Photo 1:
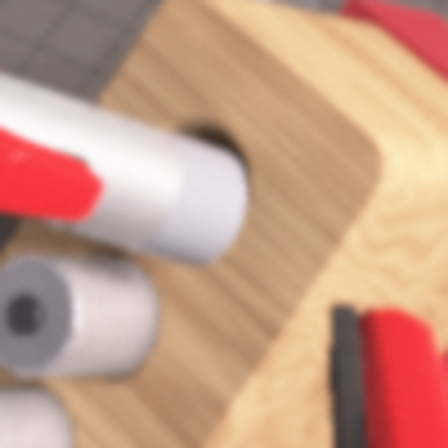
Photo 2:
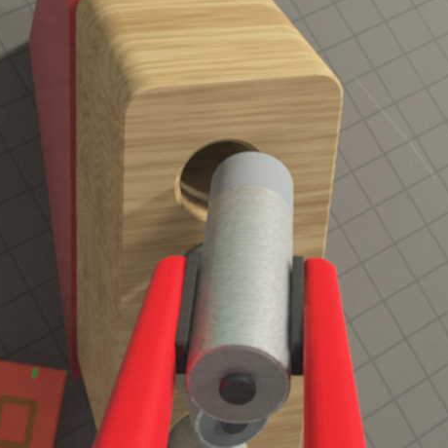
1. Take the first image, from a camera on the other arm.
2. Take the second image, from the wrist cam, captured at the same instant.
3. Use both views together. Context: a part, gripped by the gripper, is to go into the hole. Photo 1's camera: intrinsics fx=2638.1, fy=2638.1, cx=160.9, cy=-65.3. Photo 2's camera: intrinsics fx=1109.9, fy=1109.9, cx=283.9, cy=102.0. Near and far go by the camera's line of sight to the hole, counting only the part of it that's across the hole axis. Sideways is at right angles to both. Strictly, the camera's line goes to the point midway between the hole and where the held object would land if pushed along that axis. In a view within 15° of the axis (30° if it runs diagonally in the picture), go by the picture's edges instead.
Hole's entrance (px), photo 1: [191, 184]
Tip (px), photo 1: [207, 209]
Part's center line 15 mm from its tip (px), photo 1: [112, 178]
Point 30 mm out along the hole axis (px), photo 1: [48, 170]
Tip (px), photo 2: [252, 185]
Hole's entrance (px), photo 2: [221, 180]
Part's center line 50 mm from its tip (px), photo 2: [237, 385]
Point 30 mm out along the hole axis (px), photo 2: [277, 283]
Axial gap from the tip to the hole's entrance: 2 mm
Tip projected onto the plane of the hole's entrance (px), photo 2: [248, 179]
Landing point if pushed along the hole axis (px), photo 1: [217, 210]
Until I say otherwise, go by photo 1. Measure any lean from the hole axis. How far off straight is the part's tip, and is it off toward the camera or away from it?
17°, toward the camera
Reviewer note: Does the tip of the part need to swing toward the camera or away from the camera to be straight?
The tip needs to swing 17° away from the camera.
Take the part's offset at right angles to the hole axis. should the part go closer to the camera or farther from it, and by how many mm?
farther from the camera, 4 mm
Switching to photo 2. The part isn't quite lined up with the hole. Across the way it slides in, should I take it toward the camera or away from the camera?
toward
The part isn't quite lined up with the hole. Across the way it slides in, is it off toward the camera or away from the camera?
away
